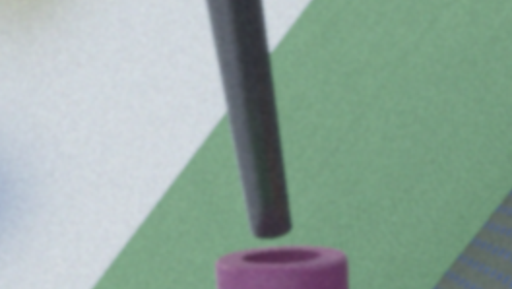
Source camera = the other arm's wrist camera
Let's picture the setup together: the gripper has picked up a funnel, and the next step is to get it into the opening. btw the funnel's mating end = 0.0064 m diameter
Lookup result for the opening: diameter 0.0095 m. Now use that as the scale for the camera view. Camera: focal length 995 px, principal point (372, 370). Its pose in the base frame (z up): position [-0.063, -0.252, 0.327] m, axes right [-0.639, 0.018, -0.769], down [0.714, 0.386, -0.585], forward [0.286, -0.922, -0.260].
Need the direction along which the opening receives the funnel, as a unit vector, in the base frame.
[0.75, 0.10, -0.66]
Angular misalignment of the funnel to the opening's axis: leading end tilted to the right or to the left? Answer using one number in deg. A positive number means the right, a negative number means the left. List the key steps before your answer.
Leading end at (271, 228)
20 mm back along its center line: (244, 64)
If it were straight, that would be at (260, 52)
The difference has a component of 16.1 px to the left
At about 9.12 px/mm, that's 16.1 / 9.12 = 1.8 mm
Its back end leans asin(1.8 / 20) = 5° that way, so its leading end points to the right
Final answer: +5
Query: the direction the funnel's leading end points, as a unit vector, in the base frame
[0.69, -0.25, -0.68]
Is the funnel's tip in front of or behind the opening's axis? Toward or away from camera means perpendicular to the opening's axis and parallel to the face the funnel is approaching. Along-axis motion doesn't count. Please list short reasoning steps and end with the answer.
Leading end at (271, 228), opening at (281, 256)
Gap along the axis ≈ 3.0 mm
Pushed straight in, it lands at (272, 253)
Its miss has a component of 2.9 px away from the viewer
Scale that way ≈ 1.48 px/mm
Offset = 2.9 / 1.48 = 2.0 mm
Final answer: behind
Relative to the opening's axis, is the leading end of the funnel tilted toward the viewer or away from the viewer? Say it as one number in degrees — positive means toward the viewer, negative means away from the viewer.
-20
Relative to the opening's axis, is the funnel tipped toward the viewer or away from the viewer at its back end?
toward
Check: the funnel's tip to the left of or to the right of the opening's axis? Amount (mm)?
left, 1.0 mm
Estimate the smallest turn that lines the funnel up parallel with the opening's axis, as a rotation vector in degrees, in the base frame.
[14, -3, 15]
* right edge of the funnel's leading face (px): (292, 226)
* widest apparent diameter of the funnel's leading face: 43 px
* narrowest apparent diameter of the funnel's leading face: 20 px
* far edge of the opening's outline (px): (281, 249)
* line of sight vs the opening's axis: 80°
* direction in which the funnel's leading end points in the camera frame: [0.08, 0.79, 0.60]
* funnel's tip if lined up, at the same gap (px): (280, 231)
